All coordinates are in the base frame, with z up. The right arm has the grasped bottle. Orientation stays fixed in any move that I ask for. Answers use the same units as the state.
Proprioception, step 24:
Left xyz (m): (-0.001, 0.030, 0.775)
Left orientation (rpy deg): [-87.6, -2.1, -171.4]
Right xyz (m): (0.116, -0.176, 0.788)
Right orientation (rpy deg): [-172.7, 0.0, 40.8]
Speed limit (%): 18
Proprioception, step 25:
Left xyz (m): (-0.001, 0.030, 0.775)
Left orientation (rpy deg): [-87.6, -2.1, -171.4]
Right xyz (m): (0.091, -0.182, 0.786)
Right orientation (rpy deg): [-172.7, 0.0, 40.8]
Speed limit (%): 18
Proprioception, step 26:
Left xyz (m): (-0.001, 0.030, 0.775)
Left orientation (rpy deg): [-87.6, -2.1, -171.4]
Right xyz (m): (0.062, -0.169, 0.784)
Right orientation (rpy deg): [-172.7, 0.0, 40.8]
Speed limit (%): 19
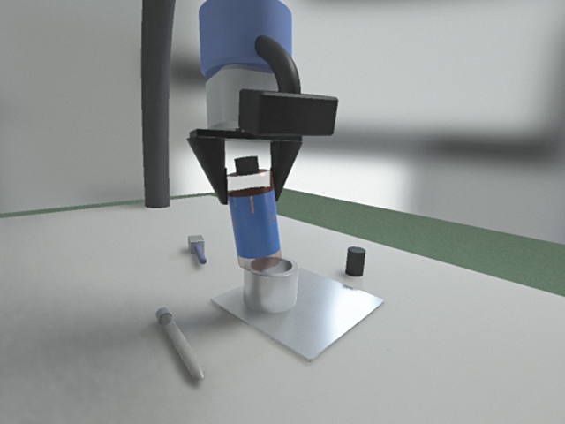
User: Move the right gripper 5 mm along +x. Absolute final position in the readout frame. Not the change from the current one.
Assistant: (0.067, -0.169, 0.784)
